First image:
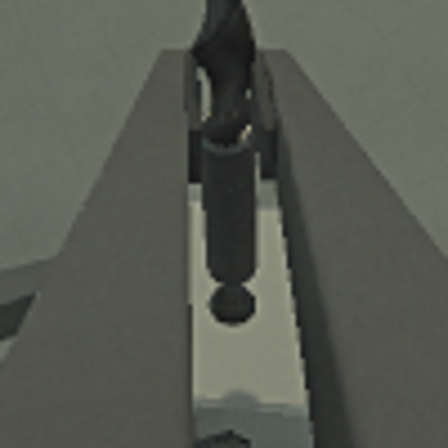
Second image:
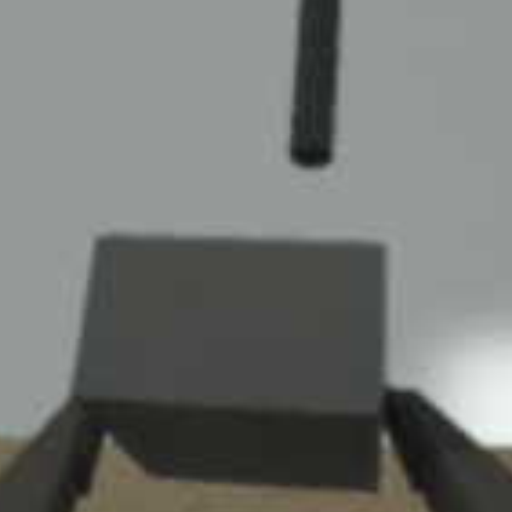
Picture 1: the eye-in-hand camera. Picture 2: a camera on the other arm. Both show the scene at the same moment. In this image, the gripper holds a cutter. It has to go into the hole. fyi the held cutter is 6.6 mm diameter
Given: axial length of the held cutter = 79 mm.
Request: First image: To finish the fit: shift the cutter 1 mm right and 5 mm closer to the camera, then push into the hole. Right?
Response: No. That move goes the wrong way. Swing the cutter's tail end 3 degrees right, pivoting on its leading end. Move the cutter 1 mm right and 5 mm farther from the camera. Then slide it straight in.
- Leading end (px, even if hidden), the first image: [231, 267]
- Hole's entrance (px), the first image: [232, 304]
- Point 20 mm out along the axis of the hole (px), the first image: [238, 244]
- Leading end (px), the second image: [310, 161]
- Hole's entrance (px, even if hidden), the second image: [266, 306]
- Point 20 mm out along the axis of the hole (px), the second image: [277, 175]
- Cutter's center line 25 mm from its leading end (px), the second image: [319, 15]
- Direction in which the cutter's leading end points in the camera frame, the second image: [-0.13, 0.92, -0.37]
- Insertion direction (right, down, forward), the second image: [-0.13, 0.90, -0.42]
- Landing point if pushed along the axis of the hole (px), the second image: [299, 306]
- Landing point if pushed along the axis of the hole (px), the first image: [225, 332]
